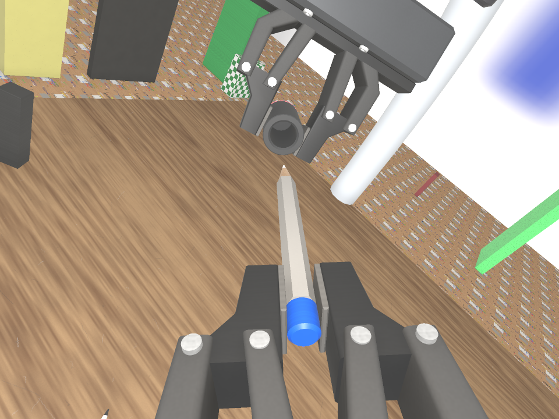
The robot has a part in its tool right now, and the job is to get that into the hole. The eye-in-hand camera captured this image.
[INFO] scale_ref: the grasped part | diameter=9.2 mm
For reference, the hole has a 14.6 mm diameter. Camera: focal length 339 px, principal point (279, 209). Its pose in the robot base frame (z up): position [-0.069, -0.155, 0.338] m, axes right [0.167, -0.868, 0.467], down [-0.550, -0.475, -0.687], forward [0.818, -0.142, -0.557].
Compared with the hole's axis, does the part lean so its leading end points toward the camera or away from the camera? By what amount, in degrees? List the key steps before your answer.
If it were straight, the part would be seen about 20° from end-on
It's seen about 25° from end-on
Its back end leans 25 - 20 = 5° away from the camera, so its leading end points toward the camera
Answer: toward, 5 degrees
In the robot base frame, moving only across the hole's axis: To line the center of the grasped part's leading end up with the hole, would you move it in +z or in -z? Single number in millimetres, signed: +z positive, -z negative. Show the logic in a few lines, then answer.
Move right ≈ 1.9 mm, along [0.21, -0.79, 0.57]
Move away from the camera ≈ -14.5 mm, along [-0.08, -0.59, -0.80]
z: 1.9 × 0.57 + -14.5 × -0.8 = 12.7 mm
Answer: +12.7
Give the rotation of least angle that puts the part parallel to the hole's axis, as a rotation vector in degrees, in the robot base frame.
[-1, 3, -2]
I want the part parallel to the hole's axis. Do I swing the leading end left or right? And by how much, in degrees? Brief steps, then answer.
Leading end at (283, 166)
50 mm back along its center line: (289, 216)
If it were straight, that would be at (288, 208)
The difference has a component of 0.2 px right
At about 2.43 px/mm, that's 0.2 / 2.43 = 0.1 mm
Its back end leans asin(0.1 / 50) = 0° that way
Answer: 0 degrees
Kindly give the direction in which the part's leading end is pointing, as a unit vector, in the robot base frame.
[0.98, 0.16, -0.13]
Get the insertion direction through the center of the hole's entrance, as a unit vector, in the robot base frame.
[0.97, 0.12, -0.19]
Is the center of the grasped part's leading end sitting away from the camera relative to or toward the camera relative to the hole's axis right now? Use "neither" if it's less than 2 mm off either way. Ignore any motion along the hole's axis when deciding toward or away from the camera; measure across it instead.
away
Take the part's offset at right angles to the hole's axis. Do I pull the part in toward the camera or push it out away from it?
Pull it in toward the camera, 14.5 mm.
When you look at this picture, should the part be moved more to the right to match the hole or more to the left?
right
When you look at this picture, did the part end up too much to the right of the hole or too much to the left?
left
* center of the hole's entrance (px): (283, 135)
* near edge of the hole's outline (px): (281, 122)
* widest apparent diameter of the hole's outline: 27 px
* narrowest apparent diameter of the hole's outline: 26 px
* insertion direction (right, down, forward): [-0.03, -0.46, 0.89]
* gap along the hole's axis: 7.9 mm
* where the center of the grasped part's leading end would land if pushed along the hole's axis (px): (283, 161)
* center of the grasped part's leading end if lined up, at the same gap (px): (284, 139)
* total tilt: 4 degrees
